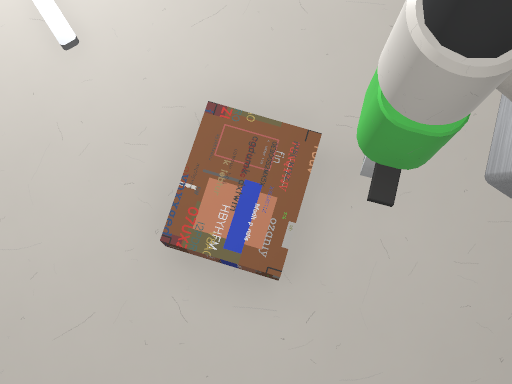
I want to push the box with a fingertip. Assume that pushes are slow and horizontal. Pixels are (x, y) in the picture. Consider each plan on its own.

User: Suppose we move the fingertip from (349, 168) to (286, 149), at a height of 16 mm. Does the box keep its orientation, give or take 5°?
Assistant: No

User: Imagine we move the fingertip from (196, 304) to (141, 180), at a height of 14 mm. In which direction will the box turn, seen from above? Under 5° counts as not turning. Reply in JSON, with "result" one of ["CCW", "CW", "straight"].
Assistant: {"result": "CW"}

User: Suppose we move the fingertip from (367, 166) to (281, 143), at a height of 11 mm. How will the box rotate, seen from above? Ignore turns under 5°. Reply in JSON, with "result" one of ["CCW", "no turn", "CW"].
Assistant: {"result": "CCW"}

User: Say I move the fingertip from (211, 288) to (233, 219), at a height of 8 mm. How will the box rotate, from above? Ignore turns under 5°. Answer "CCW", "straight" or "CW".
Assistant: straight

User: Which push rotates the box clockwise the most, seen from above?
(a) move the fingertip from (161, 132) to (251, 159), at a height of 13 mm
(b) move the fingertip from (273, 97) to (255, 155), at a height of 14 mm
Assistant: (a)

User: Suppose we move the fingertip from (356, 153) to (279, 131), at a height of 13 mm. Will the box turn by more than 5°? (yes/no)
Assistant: yes

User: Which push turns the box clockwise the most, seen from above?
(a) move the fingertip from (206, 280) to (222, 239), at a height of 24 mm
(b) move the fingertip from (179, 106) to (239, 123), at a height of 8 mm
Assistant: (b)

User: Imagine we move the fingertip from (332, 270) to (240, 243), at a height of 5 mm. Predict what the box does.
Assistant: It slides, and turns clockwise by about 25° (seen from above).

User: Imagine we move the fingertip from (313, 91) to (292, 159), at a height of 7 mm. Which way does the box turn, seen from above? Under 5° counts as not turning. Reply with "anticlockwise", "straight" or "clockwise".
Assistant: clockwise
